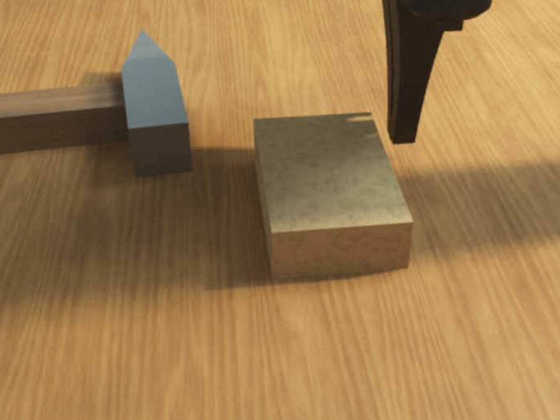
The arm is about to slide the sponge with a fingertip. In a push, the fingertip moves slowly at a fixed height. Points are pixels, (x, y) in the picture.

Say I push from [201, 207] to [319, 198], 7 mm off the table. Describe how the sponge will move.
It slides along with almost no turn.
